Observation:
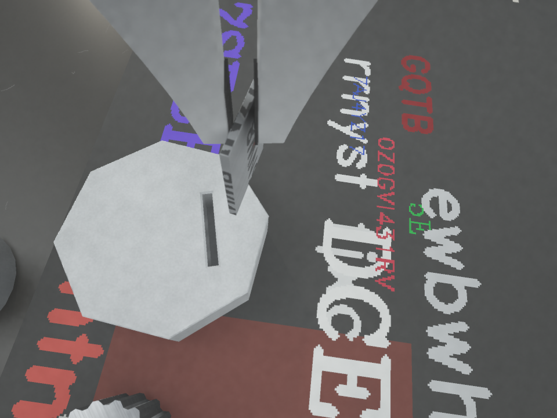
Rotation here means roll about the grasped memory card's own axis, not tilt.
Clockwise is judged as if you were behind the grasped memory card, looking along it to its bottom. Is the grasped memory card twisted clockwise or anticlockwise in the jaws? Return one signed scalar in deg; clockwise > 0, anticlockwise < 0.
+21
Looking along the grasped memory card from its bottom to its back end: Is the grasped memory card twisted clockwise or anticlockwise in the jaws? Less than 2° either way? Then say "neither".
anticlockwise
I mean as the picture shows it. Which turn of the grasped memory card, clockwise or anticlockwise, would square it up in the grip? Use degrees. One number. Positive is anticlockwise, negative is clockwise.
+21
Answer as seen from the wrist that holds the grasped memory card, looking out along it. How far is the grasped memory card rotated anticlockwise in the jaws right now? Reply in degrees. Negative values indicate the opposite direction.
-21
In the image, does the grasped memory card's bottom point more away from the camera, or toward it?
away
